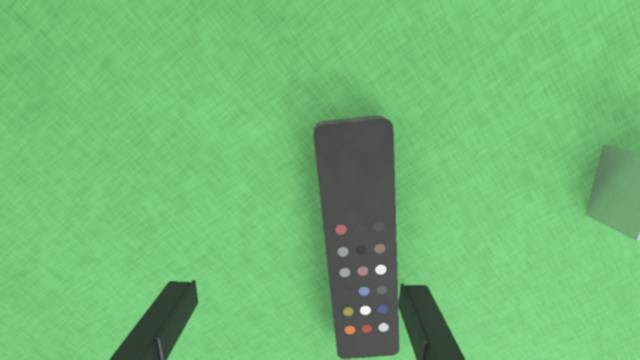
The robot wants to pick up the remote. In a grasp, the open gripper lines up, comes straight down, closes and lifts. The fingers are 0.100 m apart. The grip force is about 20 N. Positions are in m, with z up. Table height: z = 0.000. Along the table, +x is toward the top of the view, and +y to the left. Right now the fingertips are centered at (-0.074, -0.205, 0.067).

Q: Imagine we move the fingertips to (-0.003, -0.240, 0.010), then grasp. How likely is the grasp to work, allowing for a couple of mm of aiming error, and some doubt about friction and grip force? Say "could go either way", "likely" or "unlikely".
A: likely

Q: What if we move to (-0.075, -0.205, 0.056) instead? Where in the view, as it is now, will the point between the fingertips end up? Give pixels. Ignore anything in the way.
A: (299, 281)

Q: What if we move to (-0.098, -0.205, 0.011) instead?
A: (304, 269)

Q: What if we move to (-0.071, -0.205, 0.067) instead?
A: (298, 288)
